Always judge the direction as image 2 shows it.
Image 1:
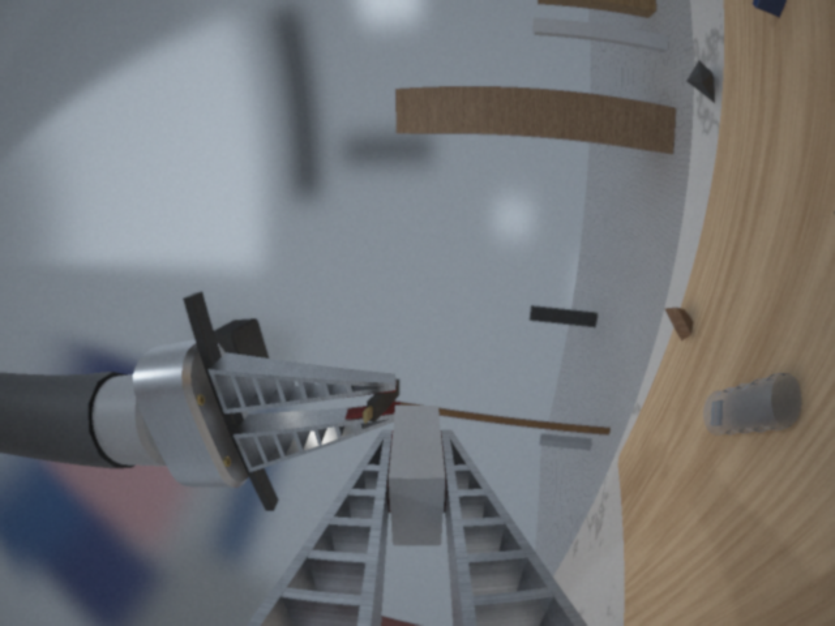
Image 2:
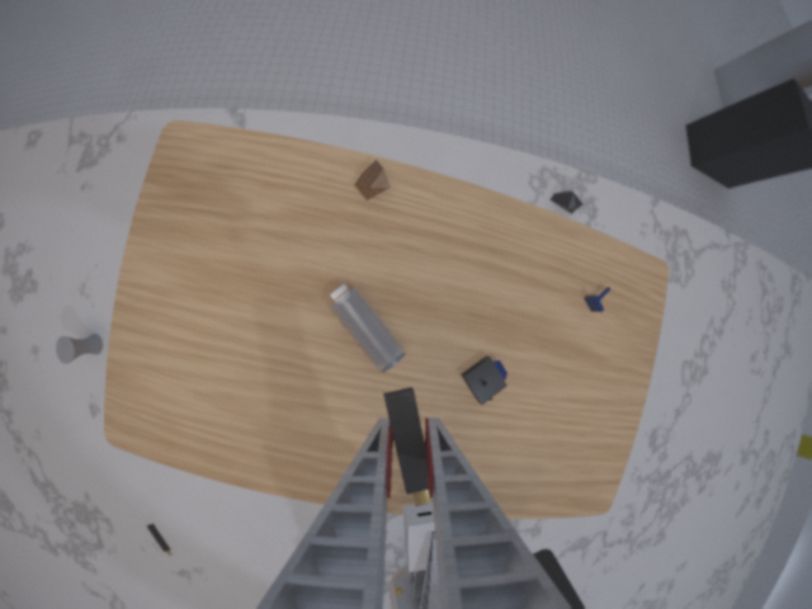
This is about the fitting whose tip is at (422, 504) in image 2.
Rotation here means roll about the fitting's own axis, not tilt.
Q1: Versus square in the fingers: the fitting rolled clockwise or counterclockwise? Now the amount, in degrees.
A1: 9° counterclockwise
